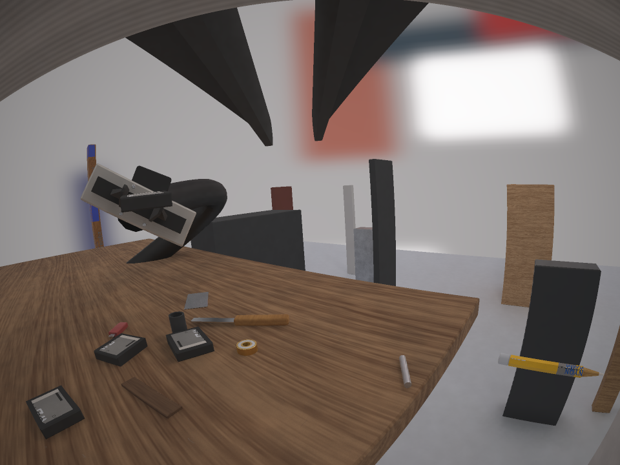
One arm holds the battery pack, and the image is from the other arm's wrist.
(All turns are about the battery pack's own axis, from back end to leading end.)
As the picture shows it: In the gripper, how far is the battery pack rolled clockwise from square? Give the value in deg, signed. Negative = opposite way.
-31
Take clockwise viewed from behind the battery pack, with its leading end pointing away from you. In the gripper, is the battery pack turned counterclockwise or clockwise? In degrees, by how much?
31° clockwise
